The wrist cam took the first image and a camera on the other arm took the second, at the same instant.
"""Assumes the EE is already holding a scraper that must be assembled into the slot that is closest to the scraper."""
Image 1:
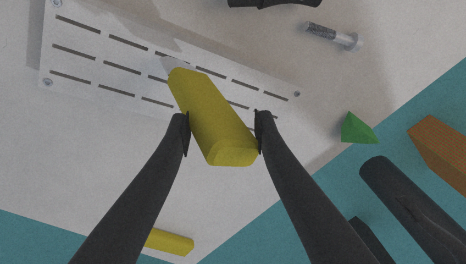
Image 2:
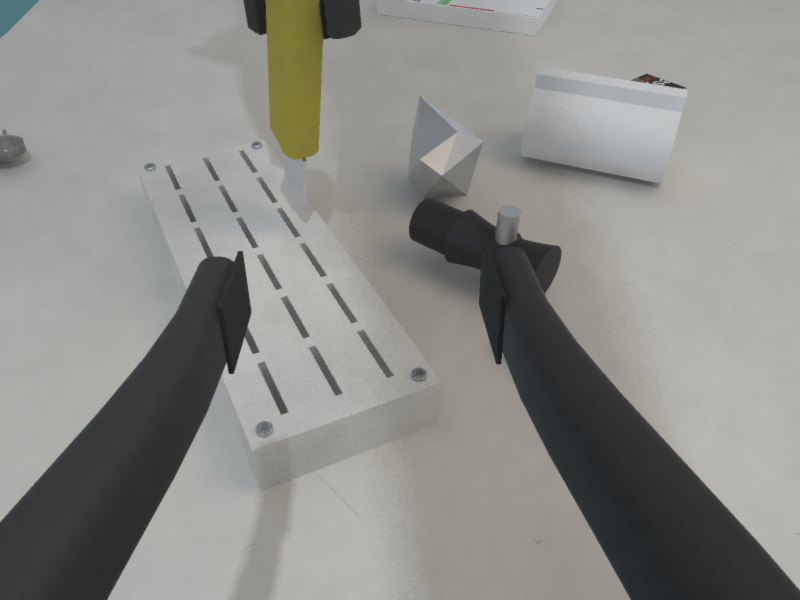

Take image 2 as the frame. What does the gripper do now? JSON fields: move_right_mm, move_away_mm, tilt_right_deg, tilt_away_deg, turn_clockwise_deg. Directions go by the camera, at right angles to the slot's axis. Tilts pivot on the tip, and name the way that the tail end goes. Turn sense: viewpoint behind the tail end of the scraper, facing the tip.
{"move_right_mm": -3.5, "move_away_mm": -1.4, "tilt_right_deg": -4, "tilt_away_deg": 14, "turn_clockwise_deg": 0}
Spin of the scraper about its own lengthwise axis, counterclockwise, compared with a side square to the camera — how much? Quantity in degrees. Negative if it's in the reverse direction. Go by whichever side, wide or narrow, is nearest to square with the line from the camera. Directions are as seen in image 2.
20
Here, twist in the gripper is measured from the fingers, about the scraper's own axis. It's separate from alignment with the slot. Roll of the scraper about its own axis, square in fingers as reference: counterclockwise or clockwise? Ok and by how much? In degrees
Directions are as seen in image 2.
Clockwise, 28°
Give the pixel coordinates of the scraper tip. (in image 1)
[174, 58]
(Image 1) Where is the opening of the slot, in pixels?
[172, 58]
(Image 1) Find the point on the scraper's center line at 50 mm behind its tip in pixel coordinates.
[199, 97]
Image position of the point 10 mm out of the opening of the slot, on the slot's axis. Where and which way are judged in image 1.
[172, 63]
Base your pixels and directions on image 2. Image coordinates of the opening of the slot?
[288, 221]
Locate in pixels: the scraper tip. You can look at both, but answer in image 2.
[294, 198]
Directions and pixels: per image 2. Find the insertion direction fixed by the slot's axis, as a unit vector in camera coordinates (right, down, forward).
[-0.01, 0.76, 0.65]
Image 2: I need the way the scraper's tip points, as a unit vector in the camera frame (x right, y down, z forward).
[-0.12, 0.59, 0.80]
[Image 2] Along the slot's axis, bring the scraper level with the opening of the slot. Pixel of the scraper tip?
[296, 219]
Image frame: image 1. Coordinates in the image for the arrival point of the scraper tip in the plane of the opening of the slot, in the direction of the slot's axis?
[173, 53]
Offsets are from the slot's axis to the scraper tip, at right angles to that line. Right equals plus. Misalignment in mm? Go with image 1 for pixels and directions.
1.0 mm
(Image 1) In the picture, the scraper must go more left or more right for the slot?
More left
